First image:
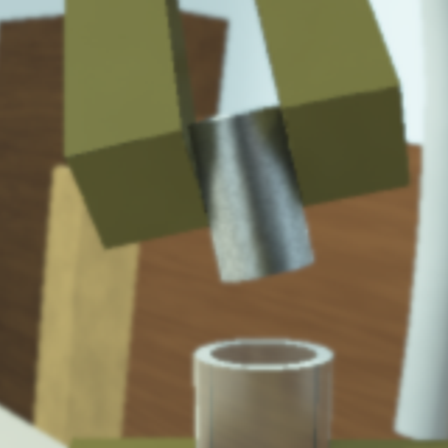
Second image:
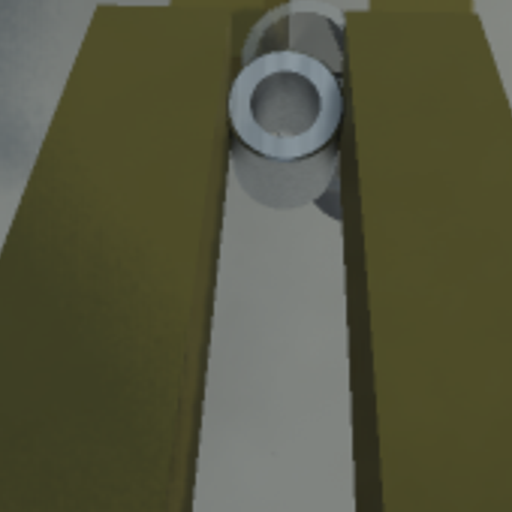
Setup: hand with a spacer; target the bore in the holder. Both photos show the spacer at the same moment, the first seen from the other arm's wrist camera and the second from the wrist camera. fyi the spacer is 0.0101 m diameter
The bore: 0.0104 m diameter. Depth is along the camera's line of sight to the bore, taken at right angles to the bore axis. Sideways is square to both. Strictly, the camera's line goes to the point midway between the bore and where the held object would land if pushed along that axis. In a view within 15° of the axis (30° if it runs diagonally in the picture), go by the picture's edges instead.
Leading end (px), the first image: x=267, y=270
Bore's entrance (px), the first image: x=263, y=353
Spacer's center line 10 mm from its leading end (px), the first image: x=248, y=179
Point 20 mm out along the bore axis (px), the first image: x=264, y=144
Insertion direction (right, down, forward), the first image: [0.00, 0.96, 0.29]
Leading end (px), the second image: x=284, y=159
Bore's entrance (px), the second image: x=301, y=55
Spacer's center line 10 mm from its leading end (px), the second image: x=284, y=129
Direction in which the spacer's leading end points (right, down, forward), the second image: [0.02, 0.42, 0.91]
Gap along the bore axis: 6.2 mm
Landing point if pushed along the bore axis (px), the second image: x=296, y=177
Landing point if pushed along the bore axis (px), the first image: x=267, y=326
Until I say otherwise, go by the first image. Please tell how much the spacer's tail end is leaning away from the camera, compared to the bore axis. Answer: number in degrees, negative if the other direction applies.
1
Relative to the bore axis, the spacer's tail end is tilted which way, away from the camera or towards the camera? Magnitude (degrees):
1 deg away
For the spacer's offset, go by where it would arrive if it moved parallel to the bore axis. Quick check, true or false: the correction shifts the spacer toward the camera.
True
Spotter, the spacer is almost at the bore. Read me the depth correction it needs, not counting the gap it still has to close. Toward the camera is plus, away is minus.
+13.6 mm
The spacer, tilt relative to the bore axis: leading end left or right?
Right
